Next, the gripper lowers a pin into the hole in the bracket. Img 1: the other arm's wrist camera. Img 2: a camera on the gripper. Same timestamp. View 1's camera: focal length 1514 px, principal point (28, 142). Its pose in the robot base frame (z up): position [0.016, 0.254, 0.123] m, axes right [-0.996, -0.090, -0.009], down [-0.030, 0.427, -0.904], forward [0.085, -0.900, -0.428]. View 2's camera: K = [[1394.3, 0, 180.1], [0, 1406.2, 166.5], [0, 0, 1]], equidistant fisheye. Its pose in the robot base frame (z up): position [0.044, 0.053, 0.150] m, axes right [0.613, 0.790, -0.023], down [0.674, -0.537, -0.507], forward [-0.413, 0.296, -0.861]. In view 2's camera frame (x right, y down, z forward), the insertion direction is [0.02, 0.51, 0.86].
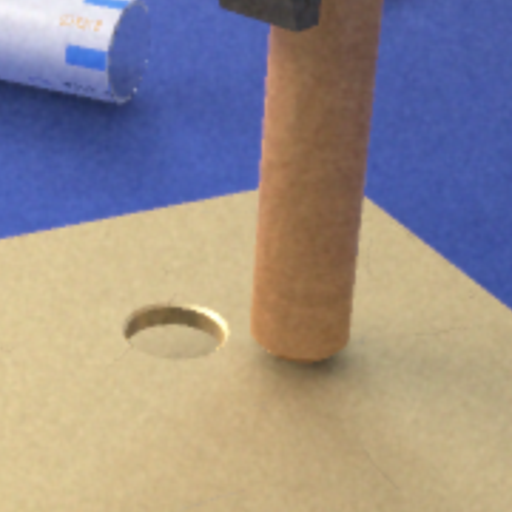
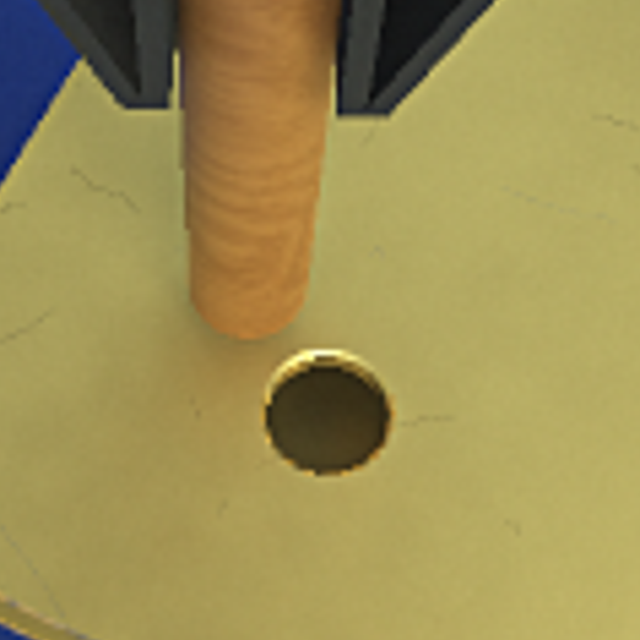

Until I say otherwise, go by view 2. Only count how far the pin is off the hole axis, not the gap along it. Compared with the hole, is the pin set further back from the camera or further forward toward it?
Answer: Further back

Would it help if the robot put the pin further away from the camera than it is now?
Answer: No

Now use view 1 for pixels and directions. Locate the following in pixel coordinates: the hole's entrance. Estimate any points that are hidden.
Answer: (175, 329)

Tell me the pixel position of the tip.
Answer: (298, 342)

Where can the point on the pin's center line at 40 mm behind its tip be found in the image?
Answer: (324, 39)

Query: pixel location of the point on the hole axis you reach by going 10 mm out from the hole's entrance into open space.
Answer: (177, 260)

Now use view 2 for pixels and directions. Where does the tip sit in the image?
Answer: (247, 290)

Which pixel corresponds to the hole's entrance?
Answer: (328, 411)

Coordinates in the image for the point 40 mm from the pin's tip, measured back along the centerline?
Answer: (256, 63)

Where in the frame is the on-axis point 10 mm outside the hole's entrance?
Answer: (335, 373)

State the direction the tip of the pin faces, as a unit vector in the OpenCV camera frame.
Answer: [0.02, 0.51, 0.86]

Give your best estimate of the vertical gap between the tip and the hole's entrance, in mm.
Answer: 0 mm

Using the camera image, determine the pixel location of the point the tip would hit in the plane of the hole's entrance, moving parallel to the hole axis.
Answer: (247, 291)

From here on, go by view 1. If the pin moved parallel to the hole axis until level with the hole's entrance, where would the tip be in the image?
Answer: (298, 343)

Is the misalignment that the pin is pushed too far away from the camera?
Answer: No

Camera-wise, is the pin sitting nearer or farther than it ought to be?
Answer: nearer
